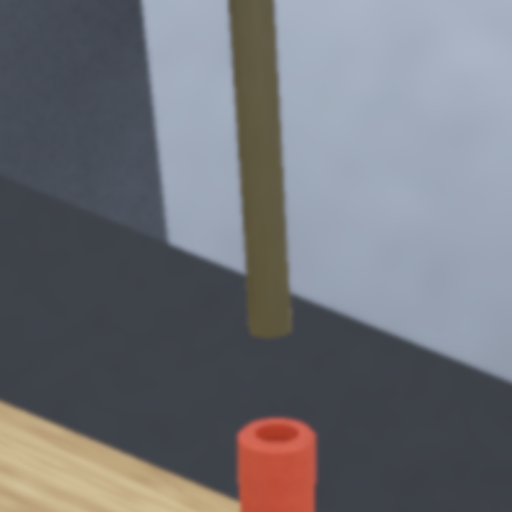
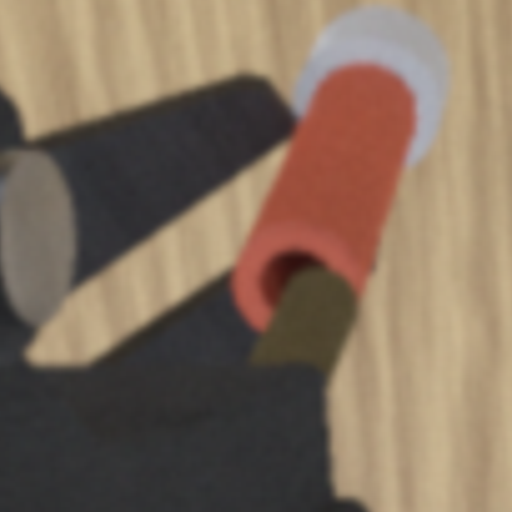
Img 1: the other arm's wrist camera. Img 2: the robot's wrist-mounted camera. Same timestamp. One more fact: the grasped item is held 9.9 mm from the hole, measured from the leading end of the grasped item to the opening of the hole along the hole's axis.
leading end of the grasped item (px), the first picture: [270, 330]
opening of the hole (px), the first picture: [276, 433]
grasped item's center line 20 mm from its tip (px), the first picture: [259, 134]
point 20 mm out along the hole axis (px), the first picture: [276, 247]
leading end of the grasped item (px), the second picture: [321, 304]
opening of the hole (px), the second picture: [297, 285]
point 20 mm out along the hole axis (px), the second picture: [242, 422]
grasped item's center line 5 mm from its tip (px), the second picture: [308, 333]
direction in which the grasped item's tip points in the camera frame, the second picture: [0.21, -0.17, 0.96]
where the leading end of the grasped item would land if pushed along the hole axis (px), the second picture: [343, 242]
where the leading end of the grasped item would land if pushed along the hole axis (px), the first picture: [271, 417]
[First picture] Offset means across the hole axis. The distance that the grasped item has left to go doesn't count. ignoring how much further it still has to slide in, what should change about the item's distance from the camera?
make it closer
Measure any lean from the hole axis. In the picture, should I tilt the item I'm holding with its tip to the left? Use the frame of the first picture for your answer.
Yes
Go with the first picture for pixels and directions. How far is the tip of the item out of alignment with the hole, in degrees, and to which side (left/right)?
3.1 degrees, right
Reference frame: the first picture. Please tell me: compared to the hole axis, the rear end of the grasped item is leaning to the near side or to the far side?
far side
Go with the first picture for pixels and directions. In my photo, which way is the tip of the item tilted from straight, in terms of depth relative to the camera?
Toward the camera
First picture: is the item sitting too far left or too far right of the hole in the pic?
too far left
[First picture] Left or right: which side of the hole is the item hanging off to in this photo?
left
